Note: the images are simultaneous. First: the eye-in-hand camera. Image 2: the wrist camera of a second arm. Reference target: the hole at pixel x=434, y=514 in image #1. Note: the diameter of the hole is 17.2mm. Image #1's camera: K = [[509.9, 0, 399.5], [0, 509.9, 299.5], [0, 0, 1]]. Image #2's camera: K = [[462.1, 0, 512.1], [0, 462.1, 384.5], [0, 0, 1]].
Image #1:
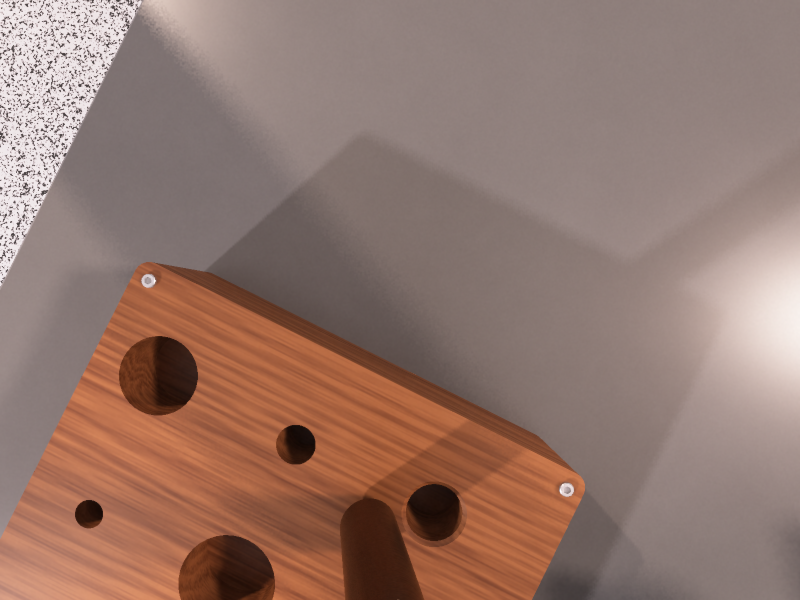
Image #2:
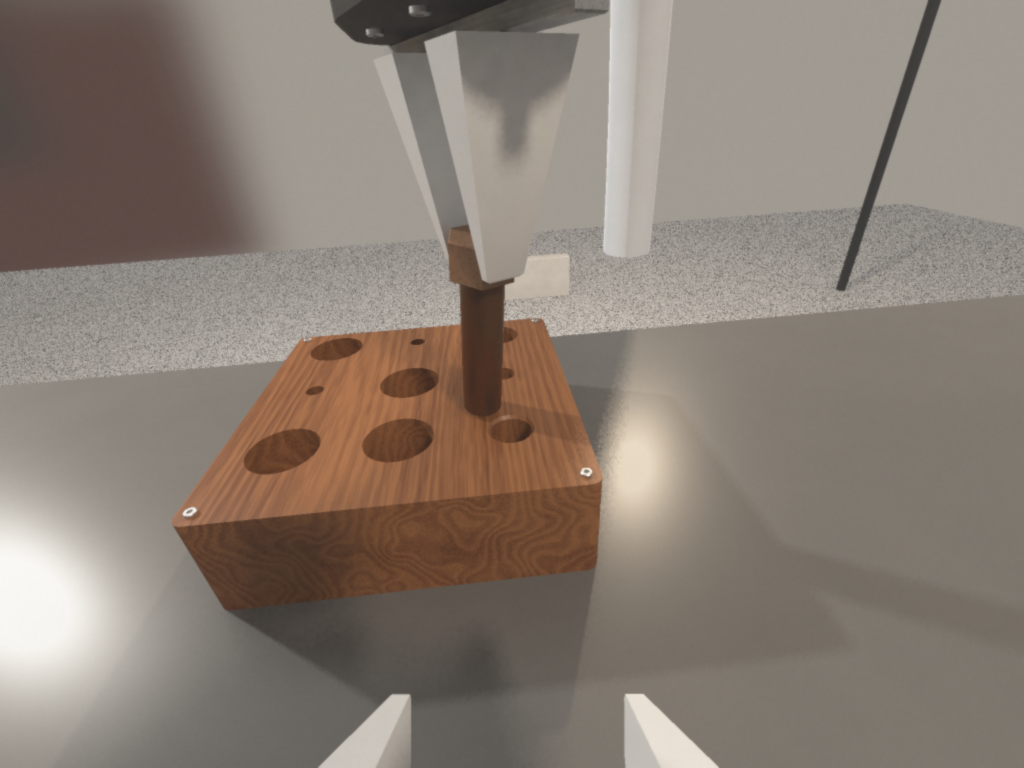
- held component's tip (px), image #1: (368, 527)
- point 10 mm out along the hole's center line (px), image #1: (436, 528)
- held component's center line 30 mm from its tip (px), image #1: (379, 579)
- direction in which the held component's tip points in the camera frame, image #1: [-0.15, 0.02, 0.99]
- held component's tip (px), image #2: (482, 403)
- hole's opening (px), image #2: (511, 428)
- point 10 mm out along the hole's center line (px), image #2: (509, 408)
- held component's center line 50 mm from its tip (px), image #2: (482, 302)
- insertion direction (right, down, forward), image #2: [0.05, 0.86, 0.51]
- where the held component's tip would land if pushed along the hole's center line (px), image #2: (483, 408)
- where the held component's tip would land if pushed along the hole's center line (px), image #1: (369, 522)

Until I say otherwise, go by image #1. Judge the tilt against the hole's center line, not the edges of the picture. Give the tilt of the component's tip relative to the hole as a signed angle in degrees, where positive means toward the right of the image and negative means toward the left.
-9°

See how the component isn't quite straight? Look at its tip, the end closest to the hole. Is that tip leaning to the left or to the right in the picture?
Left

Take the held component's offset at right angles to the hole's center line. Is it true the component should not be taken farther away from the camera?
Yes

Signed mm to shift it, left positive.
-19.6 mm

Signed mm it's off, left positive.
19.6 mm

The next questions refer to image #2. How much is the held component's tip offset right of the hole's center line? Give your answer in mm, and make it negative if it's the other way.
-11.3
